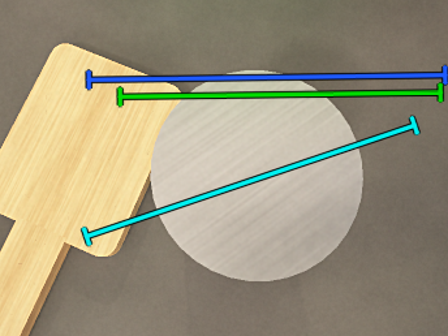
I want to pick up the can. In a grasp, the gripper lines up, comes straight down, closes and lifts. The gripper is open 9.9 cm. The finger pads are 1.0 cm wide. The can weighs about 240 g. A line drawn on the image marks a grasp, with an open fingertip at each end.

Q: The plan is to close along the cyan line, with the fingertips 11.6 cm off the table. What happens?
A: It's held firmly, and lifts cleanly.
